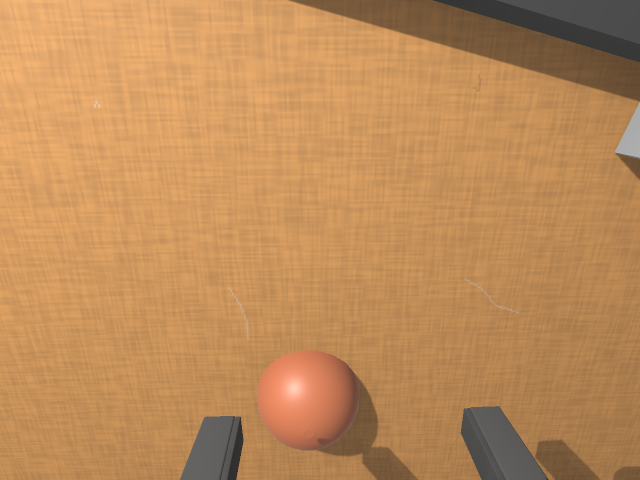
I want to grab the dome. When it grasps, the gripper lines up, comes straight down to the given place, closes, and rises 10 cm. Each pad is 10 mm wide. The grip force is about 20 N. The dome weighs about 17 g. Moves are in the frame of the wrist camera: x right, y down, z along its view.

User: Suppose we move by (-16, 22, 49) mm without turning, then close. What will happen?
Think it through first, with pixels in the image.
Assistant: Open fingertips: (228, 425) and (382, 419)
Their height above the table: 18 mm
Way in: clear.
The fingers overlap it by 6 mm from their tips.
They meet a corner or a slope.
That's too steep for friction to hold.
Answer: It slips out of the fingers as they lift.

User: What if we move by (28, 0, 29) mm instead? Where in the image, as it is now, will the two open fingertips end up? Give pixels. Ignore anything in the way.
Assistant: (333, 390) and (508, 383)
